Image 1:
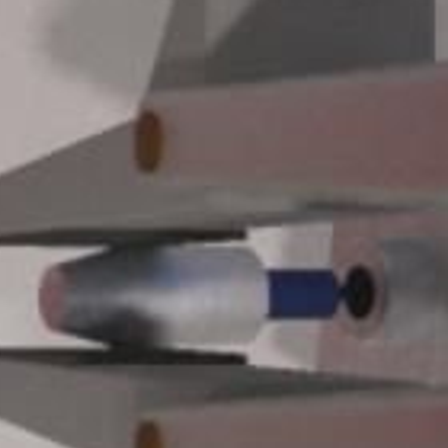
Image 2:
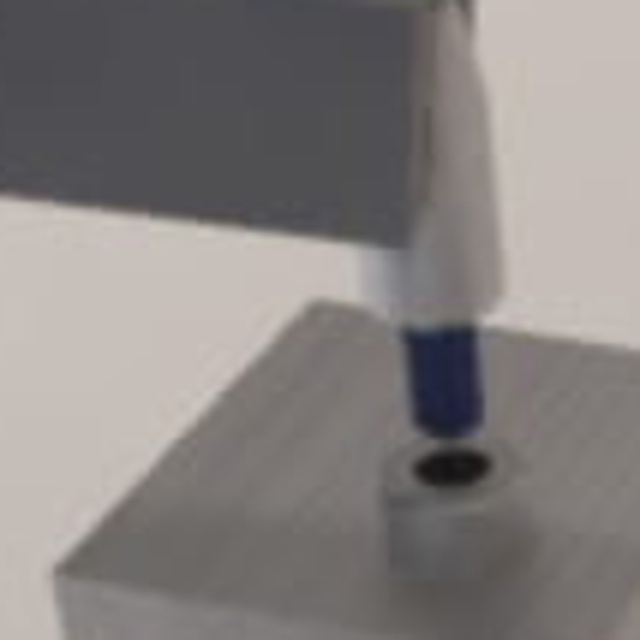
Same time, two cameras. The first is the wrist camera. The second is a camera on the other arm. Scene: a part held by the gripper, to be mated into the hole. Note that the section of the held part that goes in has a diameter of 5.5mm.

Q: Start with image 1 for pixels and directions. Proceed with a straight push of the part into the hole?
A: Yes. It's lined up and straight, so slide it straight in.
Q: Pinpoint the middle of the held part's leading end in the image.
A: (332, 293)
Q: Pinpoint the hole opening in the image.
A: (359, 292)
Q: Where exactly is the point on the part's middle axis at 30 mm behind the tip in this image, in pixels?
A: (78, 298)
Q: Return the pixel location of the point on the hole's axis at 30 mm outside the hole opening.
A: (108, 296)
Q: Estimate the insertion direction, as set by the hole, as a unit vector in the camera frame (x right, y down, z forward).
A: [0.94, -0.01, 0.33]
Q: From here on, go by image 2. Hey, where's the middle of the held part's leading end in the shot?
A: (449, 427)
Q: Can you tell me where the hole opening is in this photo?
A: (452, 468)
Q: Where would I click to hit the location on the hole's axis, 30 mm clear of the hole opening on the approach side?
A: (411, 86)
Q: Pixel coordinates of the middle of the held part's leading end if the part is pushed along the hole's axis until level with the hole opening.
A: (453, 467)
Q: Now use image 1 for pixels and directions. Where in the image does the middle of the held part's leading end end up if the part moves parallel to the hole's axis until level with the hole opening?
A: (359, 293)
